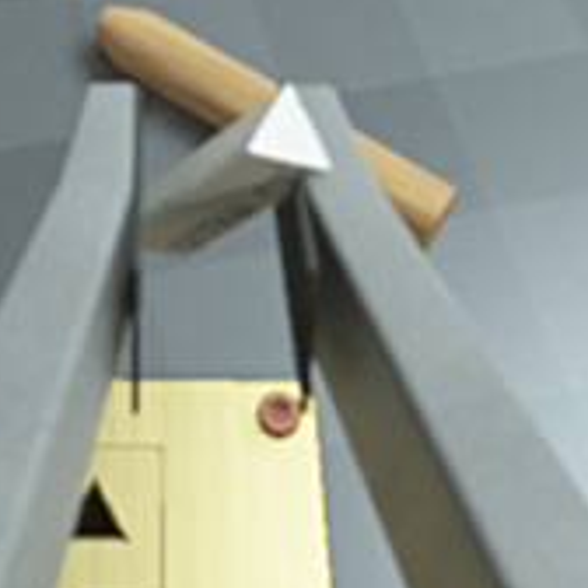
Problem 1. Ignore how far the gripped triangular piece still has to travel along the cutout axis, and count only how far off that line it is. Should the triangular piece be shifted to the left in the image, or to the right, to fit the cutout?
It should be shifted to the left.
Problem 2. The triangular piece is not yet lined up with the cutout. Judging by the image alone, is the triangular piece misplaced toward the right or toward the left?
Toward the right
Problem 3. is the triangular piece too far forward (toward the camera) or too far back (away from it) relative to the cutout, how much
too far back, 7.2 mm
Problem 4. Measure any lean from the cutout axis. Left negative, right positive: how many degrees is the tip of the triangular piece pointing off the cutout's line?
-24°
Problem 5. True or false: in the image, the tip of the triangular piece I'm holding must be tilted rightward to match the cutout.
True
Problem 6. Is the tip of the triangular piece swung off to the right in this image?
No.
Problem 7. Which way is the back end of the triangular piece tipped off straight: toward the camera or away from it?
The back end is tipped toward the camera.
